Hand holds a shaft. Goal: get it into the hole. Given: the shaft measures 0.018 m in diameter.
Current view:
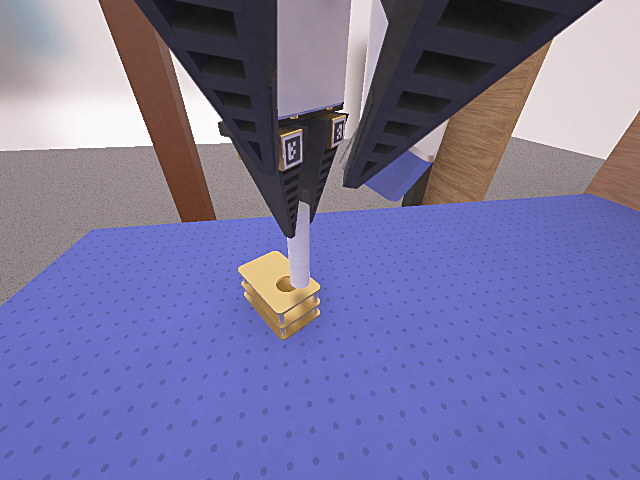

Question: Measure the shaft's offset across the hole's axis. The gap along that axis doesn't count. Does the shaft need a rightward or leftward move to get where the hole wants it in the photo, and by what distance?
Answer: Leftward, 12 mm
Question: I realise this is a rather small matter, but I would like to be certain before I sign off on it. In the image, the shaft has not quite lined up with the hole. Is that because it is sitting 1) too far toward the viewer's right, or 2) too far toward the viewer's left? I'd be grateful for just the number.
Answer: 1
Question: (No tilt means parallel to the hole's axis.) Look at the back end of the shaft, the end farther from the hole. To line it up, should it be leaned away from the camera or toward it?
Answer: Away
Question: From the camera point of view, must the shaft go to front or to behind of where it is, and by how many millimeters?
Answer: To behind, 10 mm
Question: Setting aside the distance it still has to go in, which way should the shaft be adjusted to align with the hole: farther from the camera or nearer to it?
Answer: Farther
